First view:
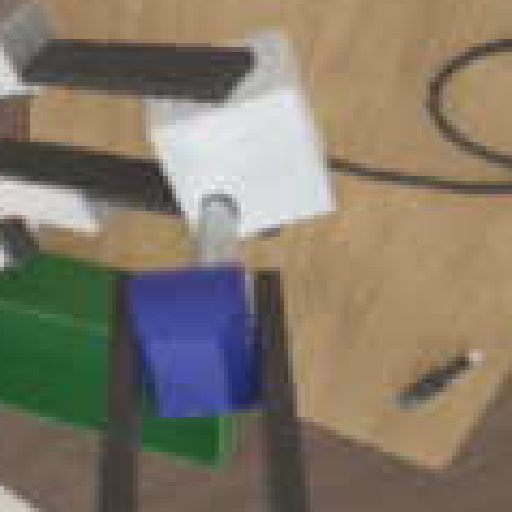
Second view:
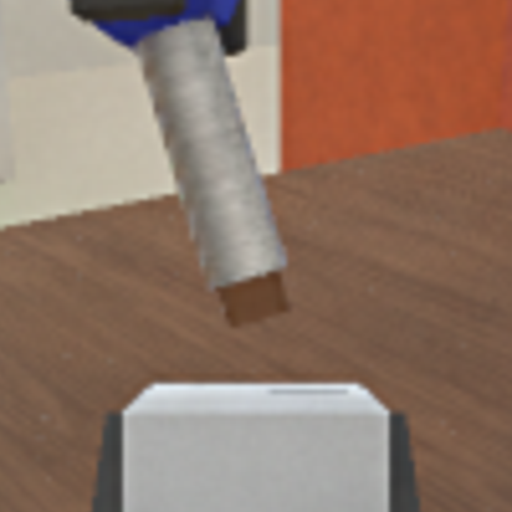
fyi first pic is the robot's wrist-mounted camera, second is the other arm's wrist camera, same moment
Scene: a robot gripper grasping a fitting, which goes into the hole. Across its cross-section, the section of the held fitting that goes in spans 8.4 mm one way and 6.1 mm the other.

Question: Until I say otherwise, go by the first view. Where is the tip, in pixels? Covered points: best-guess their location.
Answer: (220, 214)
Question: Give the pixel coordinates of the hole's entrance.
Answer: (219, 211)
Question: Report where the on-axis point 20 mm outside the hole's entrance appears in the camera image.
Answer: (223, 274)
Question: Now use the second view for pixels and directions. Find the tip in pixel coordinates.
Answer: (260, 319)
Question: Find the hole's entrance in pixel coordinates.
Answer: (309, 392)
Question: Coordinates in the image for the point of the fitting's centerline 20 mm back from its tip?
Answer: (215, 171)
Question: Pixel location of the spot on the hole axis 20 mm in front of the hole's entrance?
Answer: (309, 236)
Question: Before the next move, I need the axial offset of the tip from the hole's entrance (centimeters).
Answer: 0.93
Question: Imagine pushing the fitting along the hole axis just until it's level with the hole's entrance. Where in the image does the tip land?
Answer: (260, 391)
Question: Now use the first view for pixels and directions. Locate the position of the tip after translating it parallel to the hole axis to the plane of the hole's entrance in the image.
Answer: (218, 187)
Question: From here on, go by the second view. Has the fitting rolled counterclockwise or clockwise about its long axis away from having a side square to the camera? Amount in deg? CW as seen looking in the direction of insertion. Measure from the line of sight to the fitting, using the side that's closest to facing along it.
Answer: Can't tell exactly from this view: probably between 30.0° clockwise and 7.0° counterclockwise. A closer look or another angle would help.
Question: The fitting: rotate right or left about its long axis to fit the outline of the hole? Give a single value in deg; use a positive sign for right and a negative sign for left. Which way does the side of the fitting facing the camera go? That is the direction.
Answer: +10.3
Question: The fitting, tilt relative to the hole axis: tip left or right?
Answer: Right
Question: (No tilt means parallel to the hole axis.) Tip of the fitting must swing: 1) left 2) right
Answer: 1
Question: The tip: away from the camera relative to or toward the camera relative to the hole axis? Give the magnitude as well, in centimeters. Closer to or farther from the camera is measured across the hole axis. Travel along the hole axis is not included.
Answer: 0.18 cm away
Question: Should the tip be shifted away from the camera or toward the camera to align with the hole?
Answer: Toward
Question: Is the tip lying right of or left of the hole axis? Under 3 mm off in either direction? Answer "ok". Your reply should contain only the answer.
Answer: Left
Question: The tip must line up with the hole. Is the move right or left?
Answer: Right
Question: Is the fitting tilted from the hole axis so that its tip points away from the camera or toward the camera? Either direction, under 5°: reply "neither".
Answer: neither
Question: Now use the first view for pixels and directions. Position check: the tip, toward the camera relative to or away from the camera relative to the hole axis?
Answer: Toward
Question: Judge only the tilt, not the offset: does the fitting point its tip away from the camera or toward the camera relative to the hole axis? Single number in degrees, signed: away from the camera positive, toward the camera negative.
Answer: +16.1
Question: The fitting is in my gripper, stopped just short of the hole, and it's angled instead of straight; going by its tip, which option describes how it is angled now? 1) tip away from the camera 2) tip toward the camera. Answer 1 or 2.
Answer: 1
